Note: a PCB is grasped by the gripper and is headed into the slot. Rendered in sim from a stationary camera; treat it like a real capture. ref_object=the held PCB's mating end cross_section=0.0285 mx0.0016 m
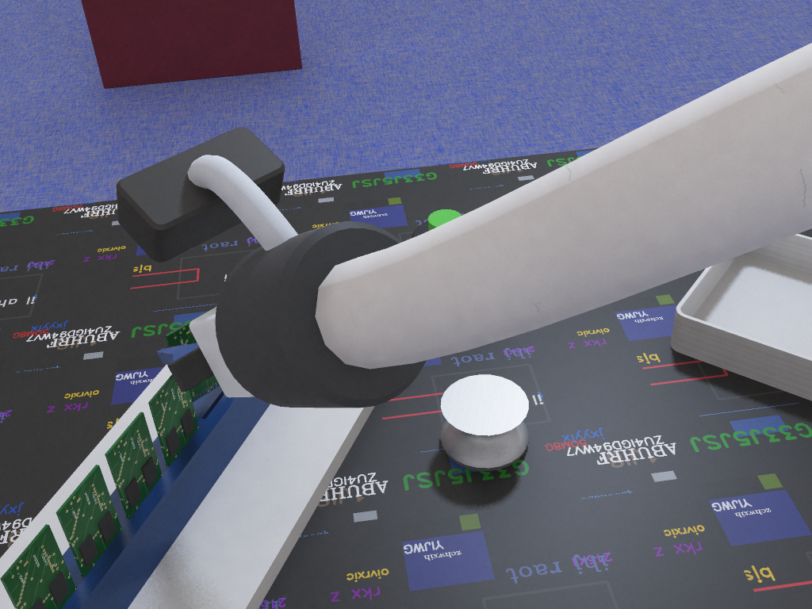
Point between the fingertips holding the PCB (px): (190, 339)
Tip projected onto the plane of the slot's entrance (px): (208, 400)
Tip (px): (206, 393)
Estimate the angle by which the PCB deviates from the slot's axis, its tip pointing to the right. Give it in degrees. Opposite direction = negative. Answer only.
0
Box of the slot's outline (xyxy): [201, 382, 232, 419]
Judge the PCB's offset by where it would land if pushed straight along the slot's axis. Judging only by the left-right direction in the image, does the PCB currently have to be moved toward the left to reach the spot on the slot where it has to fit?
No
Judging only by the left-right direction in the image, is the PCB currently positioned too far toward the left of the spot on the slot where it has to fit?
Yes
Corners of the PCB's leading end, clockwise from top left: (183, 406), (227, 379), (228, 380), (184, 407)
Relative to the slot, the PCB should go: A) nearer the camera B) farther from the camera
A
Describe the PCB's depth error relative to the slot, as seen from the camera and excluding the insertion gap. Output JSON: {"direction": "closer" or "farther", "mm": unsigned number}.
{"direction": "farther", "mm": 2}
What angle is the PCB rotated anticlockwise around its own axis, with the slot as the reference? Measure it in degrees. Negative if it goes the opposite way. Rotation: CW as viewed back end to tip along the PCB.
-24
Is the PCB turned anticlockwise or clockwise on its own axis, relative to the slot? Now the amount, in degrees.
Clockwise, 24°
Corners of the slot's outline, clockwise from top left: (228, 382), (232, 383), (205, 419), (201, 418)
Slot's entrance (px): (217, 400)
